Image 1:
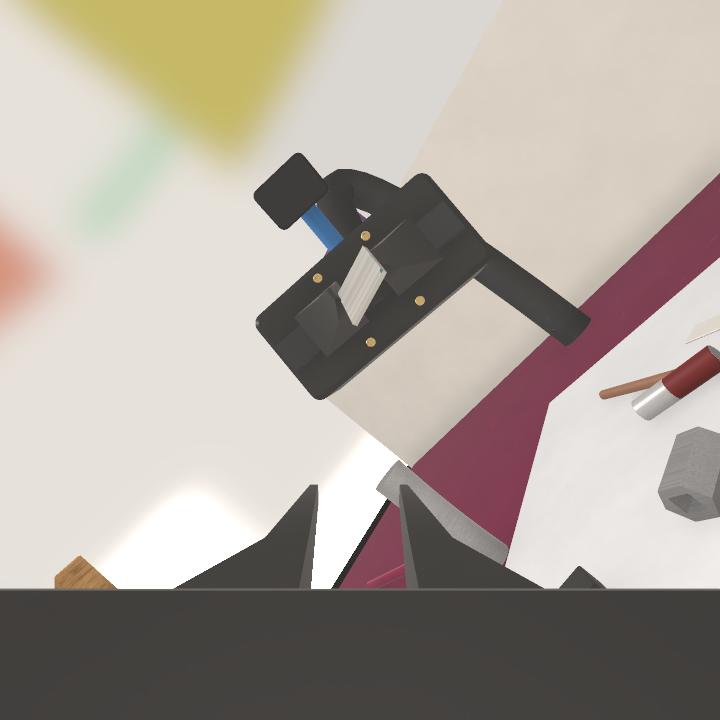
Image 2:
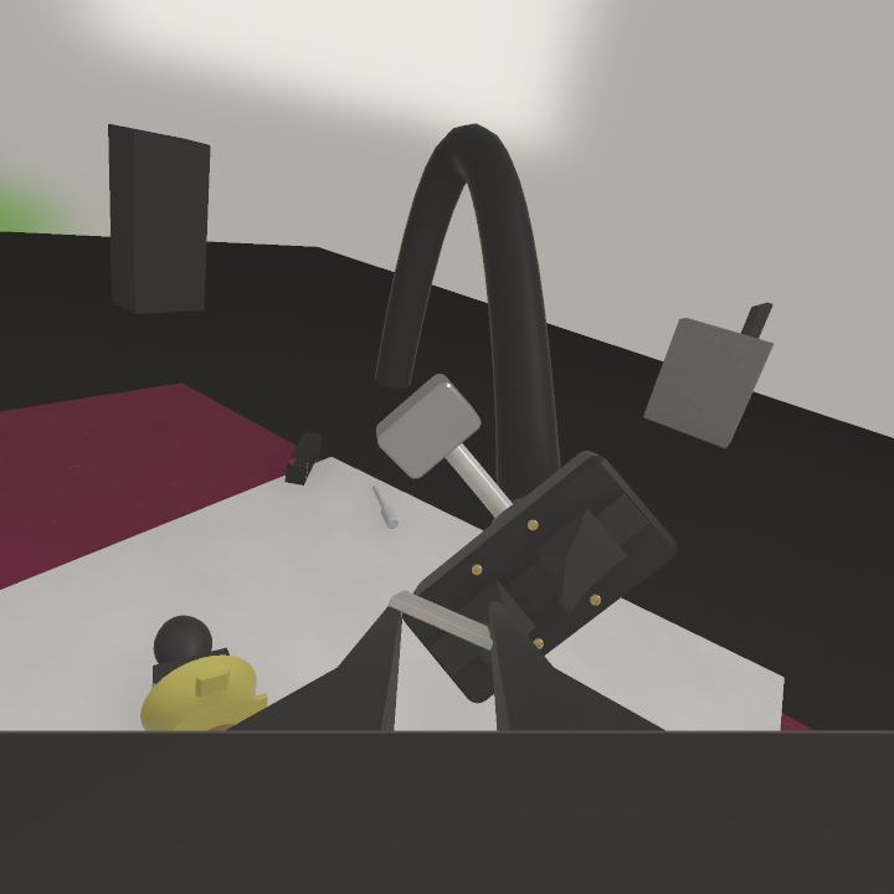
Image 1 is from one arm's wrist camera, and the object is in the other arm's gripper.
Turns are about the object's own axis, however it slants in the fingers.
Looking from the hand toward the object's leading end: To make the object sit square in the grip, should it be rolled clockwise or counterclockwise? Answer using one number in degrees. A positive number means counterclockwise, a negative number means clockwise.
23
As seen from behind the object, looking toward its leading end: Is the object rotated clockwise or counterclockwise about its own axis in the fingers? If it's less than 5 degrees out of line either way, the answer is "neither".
Clockwise
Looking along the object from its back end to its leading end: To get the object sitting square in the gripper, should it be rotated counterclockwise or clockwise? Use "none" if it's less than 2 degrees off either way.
Counterclockwise
